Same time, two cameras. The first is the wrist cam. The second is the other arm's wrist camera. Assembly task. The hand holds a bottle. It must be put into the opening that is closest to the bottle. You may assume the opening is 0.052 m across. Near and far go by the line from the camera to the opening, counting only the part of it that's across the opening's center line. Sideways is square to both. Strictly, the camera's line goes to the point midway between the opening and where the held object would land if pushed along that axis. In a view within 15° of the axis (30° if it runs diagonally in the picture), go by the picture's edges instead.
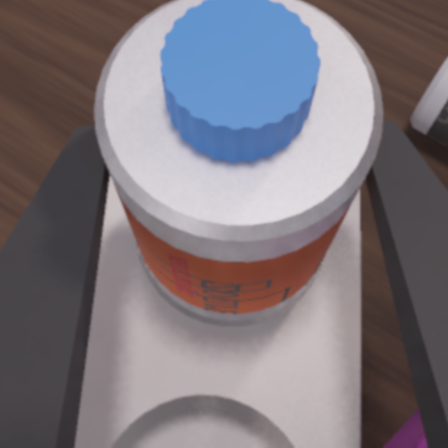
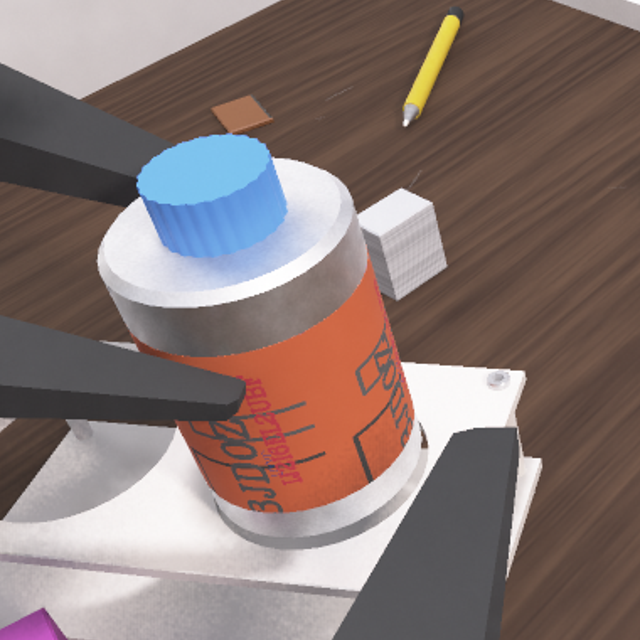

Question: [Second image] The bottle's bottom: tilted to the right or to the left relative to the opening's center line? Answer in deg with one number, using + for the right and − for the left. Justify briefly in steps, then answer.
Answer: Bottom at [320, 461]
50 mm back along its center line: [257, 302]
If it were straight, that would be at [258, 302]
The difference has a component of 1.5 px to the left
At about 4.93 px/mm, that's 1.5 / 4.93 = 0.3 mm
Its upper end leans asin(0.3 / 50) = 0° that way
=> 0
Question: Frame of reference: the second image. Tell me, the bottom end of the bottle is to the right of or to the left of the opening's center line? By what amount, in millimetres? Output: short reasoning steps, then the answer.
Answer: Bottom at [320, 461], opening at [322, 465]
Gap along the axis ≈ 1.6 mm
Pushed straight in, it lands at [322, 466]
Its miss has a component of 0.5 px to the left
Scale that way ≈ 4.28 px/mm
Offset = 0.5 / 4.28 = 0.1 mm
=> 0.1 mm left
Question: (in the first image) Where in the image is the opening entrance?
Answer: [231, 227]
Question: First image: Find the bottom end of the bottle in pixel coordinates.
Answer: [232, 225]
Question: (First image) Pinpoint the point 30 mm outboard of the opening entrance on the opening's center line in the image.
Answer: [232, 185]
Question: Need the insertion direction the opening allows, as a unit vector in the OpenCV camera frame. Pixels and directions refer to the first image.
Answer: [0.02, 0.49, 0.87]
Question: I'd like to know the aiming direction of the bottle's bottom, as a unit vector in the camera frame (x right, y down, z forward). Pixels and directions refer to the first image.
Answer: [0.02, 0.48, 0.88]
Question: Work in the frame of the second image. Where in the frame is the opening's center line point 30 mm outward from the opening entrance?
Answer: [287, 376]
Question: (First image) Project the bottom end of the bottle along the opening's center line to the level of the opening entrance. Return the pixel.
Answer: [232, 227]
